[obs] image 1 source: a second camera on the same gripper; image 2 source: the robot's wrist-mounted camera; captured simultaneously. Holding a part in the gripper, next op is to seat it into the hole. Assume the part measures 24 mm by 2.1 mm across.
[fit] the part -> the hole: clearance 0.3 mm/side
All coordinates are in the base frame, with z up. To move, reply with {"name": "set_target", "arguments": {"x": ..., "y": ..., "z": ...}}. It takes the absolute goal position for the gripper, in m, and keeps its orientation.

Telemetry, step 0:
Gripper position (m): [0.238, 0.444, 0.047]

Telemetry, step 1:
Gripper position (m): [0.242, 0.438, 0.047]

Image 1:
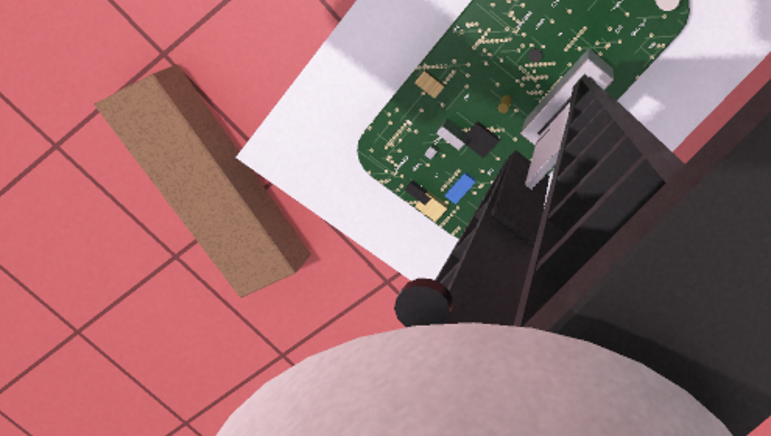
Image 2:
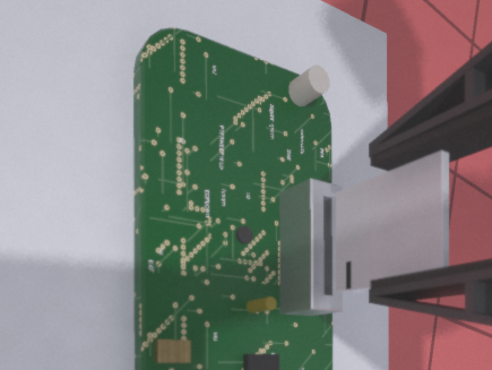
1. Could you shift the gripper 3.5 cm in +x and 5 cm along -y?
{"name": "set_target", "arguments": {"x": 0.277, "y": 0.388, "z": 0.047}}
